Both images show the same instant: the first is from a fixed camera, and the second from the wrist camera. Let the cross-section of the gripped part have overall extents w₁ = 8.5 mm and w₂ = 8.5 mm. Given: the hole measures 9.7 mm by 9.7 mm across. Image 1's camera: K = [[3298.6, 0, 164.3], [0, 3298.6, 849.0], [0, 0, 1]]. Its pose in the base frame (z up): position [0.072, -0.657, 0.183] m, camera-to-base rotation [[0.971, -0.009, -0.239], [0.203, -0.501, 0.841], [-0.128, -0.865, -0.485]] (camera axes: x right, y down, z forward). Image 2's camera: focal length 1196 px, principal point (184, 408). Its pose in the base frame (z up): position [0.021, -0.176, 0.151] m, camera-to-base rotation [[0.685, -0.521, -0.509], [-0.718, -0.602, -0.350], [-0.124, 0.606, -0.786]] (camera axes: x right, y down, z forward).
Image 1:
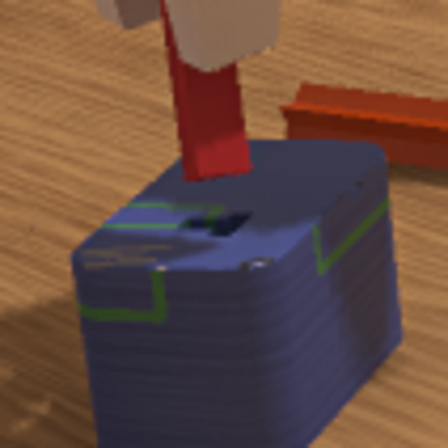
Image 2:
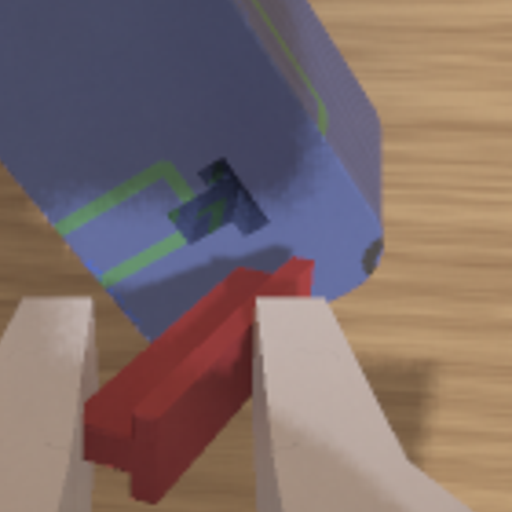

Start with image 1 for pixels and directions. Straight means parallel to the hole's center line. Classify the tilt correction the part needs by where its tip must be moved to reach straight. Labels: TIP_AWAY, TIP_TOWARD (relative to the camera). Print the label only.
TIP_AWAY
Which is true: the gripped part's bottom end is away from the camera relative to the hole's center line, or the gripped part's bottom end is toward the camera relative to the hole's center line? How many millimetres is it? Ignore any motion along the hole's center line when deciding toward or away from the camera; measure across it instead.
8.9 mm toward
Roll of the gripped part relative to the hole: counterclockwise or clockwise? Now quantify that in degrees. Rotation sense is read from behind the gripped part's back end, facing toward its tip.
35.4 deg clockwise
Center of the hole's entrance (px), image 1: (212, 224)
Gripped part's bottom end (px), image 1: (210, 178)
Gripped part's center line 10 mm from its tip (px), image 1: (200, 106)
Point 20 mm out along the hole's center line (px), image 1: (194, 88)
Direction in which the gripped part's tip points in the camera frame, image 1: [0.14, 0.98, 0.17]
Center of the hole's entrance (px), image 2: (212, 210)
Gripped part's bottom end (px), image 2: (274, 288)
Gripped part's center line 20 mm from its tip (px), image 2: (202, 359)
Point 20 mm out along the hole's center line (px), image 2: (191, 304)
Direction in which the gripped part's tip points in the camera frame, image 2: [0.41, -0.42, 0.81]
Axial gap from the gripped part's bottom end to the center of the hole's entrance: 9.5 mm
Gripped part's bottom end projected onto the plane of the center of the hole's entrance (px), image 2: (280, 245)
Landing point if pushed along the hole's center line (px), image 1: (218, 243)
